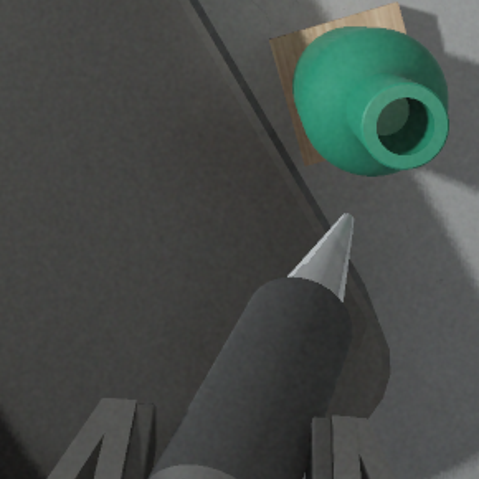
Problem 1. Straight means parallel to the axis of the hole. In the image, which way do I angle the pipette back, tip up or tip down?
Tip down
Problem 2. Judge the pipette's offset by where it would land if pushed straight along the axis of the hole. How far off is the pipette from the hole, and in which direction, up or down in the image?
12.1 mm down
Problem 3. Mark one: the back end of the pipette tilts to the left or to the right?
left
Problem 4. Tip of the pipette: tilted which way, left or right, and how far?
16° to the right
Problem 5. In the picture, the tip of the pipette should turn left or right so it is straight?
left
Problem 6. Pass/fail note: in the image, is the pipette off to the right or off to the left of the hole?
Off to the left
